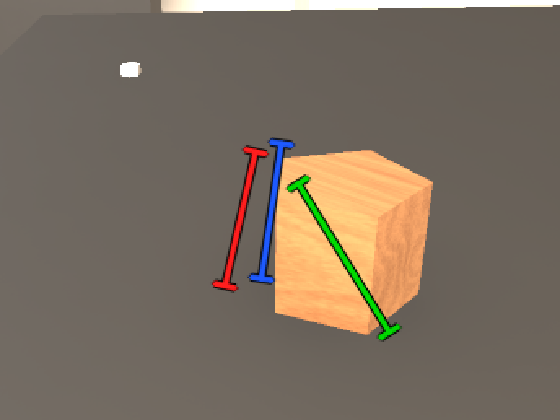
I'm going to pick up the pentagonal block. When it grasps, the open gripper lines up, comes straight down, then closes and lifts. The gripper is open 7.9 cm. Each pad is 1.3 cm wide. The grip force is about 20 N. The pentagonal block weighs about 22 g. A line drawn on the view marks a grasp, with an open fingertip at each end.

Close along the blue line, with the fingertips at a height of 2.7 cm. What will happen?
It's held firmly, and lifts cleanly.
